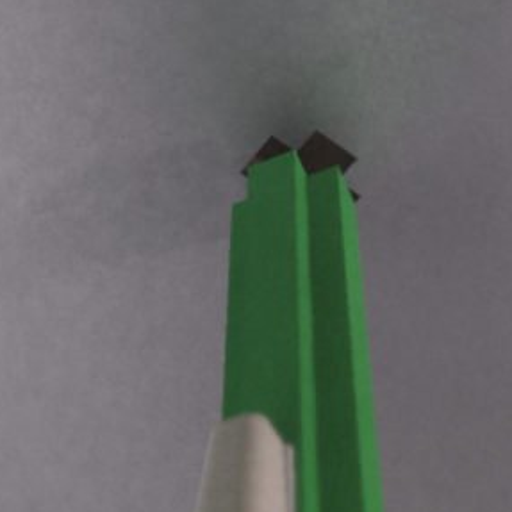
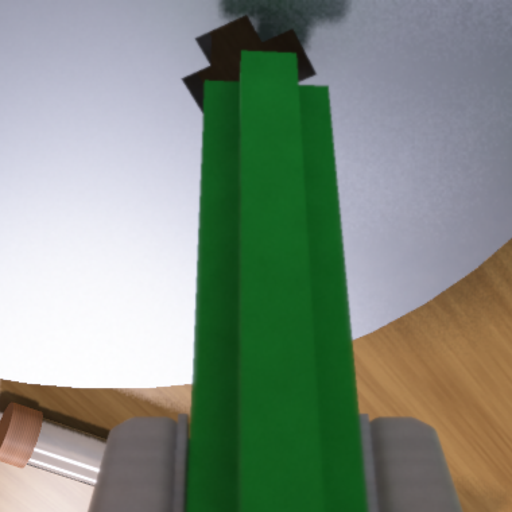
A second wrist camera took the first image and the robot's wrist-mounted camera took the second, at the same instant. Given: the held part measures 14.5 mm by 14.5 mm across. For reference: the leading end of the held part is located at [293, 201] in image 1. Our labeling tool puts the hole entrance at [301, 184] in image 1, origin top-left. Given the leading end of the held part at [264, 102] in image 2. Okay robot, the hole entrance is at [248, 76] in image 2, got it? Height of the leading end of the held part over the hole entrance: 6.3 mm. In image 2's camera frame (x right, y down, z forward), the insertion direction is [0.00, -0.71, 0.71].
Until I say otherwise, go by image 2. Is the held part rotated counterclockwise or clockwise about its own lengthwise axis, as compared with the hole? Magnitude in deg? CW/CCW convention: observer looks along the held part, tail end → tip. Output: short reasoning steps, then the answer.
Across its tip, its midline runs from [211, 99] to [318, 104]
Matched to the hole, that would run from [217, 122] to [313, 81]
So it's rolled about 30° clockwise
Answer: 30° clockwise
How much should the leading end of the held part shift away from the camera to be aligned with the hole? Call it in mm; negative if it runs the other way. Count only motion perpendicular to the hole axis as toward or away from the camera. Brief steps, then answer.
Image 2: tip at [264, 102], hole at [248, 76]
Image 1: tip at [293, 201], hole at [301, 184]
Let g be the gap along the axis, d the offset away from image 2's camera, and s the offset to the right in image 2
s ≈ 1.9 mm
In image 2 it looks 3.0 mm out along the axis: 0.52 g + 0.85 d - 0.01 s = 3.0
In image 1 it looks 2.0 mm out along the axis: 0.53 g - 0.35 d - 0.77 s = 2.0
Solving: g = 6.3 mm, d = -0.3 mm
Answer: 0.3
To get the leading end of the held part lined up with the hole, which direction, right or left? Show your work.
Tip at [264, 102], hole at [248, 76]
Gap along the axis ≈ 6.3 mm
Pushed straight in, it lands at [264, 73]
Its miss has a component of 15.2 px right
Scale that way ≈ 8.16 px/mm
Offset = 15.2 / 8.16 = 1.9 mm
Answer: left
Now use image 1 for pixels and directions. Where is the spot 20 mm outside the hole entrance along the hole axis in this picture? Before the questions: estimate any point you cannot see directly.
[304, 274]
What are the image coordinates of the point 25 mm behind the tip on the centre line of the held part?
[296, 323]
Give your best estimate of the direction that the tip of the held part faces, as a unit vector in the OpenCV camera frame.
[0.00, -0.71, 0.71]
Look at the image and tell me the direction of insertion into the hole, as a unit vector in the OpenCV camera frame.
[0.00, -0.71, 0.71]
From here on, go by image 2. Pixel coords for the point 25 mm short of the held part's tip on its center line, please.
[267, 234]
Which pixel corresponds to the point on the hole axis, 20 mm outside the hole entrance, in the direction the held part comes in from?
[249, 173]
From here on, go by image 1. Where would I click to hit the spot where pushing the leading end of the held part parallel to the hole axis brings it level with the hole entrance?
[292, 174]
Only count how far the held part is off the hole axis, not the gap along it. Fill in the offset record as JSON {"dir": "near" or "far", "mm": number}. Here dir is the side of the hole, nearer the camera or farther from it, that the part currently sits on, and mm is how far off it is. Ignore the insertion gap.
{"dir": "near", "mm": 1.6}
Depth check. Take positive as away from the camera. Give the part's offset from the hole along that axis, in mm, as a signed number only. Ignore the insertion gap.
-1.6
